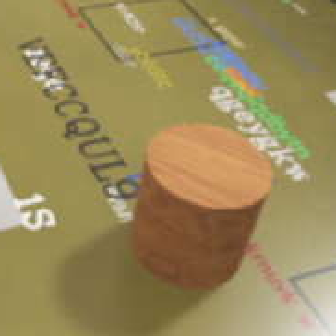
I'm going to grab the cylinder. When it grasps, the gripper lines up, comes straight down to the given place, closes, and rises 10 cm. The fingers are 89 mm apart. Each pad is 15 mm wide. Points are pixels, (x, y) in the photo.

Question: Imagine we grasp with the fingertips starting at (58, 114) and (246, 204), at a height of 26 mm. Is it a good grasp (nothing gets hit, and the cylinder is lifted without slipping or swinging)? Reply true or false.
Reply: false
